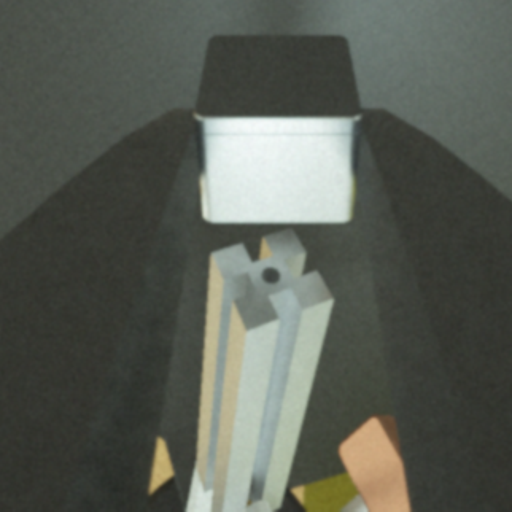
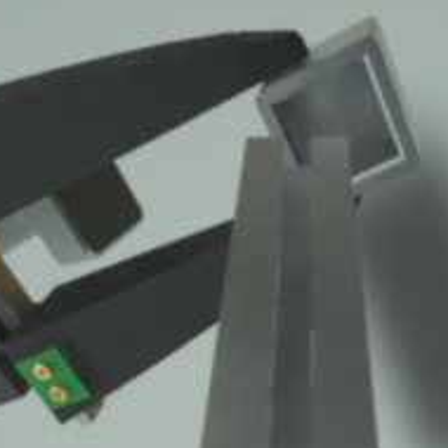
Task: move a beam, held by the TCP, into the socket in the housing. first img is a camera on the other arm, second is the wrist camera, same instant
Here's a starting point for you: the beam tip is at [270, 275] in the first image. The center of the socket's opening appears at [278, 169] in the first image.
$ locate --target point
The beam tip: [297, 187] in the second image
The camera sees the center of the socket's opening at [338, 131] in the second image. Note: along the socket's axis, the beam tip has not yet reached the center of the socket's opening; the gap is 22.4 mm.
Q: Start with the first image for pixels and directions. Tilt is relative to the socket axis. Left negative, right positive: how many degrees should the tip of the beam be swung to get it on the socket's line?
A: -6°
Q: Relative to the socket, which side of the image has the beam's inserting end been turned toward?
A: Right
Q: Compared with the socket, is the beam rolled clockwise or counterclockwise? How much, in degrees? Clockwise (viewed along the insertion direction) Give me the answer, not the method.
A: Clockwise, 26°
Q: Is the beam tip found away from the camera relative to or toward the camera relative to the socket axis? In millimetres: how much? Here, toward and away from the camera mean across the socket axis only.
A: Toward, 8.8 mm
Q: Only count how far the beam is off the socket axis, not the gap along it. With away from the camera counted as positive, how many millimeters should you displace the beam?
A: 8.8 mm
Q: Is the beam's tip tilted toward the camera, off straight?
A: Yes.
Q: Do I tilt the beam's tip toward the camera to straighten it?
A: No.
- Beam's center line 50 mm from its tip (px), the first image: [252, 395]
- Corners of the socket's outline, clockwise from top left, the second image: [275, 105], [364, 60], [400, 156], [316, 195]
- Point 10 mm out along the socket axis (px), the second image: [336, 144]
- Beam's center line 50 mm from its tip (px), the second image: [294, 313]
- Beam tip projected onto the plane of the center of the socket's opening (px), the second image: [306, 155]
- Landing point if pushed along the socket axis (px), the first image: [270, 200]
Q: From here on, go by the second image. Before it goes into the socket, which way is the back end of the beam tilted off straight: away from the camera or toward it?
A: The back end is tilted 3° away from the camera.
